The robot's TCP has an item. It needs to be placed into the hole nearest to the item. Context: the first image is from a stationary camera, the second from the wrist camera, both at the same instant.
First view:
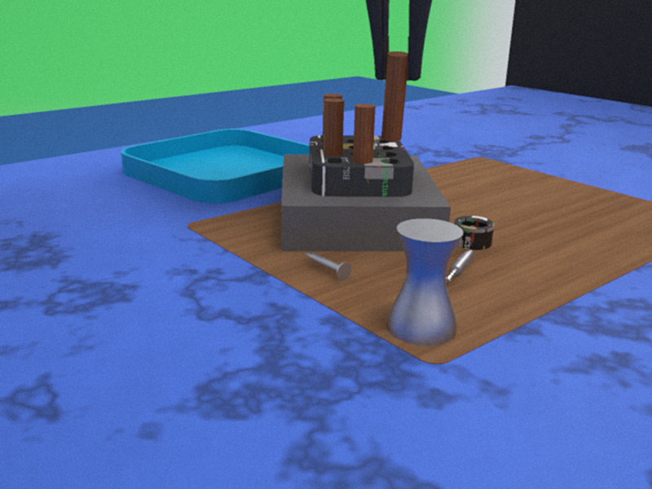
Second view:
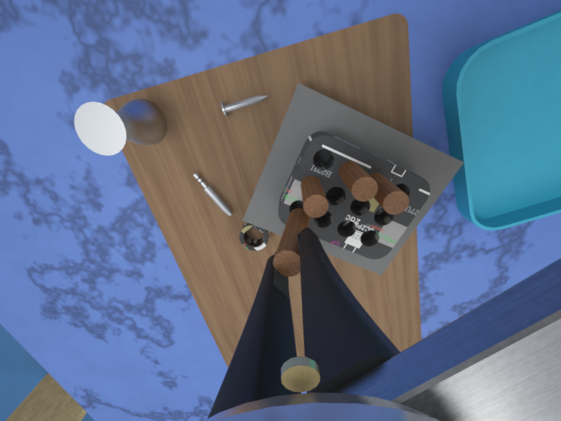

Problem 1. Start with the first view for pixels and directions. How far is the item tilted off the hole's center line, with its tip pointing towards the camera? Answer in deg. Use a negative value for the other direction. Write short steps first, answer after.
If it were straight, the item would be seen about 77° from end-on
It's seen about 69° from end-on
Its tail end leans 77 - 69 = 8° nearer to the camera, so its tip points further from the camera
Answer: -8

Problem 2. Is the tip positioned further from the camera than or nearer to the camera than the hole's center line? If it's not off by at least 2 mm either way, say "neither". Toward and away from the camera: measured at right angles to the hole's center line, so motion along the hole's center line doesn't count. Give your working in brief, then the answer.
The first view: tip at [391, 137], hole at [390, 161]
The second view: tip at [299, 217], hole at [299, 209]
Let g be the gap along the axis, d the offset away from the first view's camera, and s the offset to the right in the first view
s ≈ -0.5 mm
In the first view it looks 14.2 mm out along the axis: 0.97 g + 0.25 d = 14.2
In the second view it looks -0.1 mm across the axis (right is positive): 0.79 d - 0.61 s = -0.1
Solving: g = 14.8 mm, d = -0.5 mm
Answer: neither
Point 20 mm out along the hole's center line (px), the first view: [392, 129]
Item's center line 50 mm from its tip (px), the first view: [398, 55]
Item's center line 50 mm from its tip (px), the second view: [288, 262]
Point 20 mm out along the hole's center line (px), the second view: [300, 222]
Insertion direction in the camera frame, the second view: [0.04, -0.41, 0.91]
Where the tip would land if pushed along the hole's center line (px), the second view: [298, 208]
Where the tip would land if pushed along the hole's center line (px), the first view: [389, 161]

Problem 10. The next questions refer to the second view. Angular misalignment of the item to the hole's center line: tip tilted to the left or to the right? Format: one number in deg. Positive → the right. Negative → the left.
7
